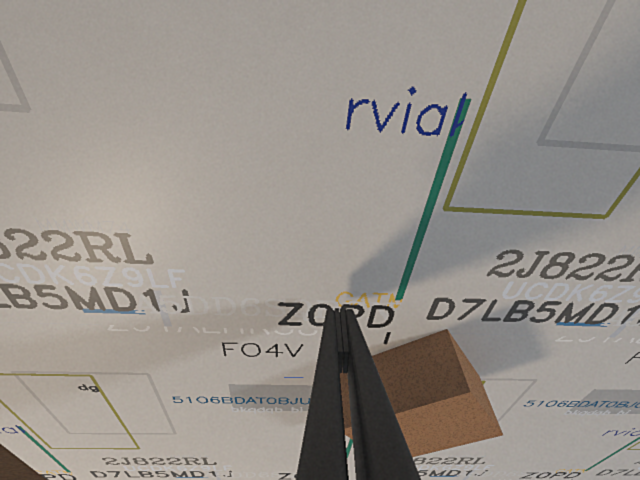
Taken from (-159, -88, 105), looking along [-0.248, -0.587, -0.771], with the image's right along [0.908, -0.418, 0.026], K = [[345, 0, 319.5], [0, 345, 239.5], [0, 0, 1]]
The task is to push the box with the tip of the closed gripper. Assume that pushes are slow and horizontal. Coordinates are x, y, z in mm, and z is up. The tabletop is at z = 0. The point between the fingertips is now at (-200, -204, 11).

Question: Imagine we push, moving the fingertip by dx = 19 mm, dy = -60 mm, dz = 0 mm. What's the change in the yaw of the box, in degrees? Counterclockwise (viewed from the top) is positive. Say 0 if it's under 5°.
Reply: -16

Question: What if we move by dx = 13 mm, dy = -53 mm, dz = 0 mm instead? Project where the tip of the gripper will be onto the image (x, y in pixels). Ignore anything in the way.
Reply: (401, 369)

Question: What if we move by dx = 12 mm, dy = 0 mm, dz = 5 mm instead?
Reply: (366, 320)
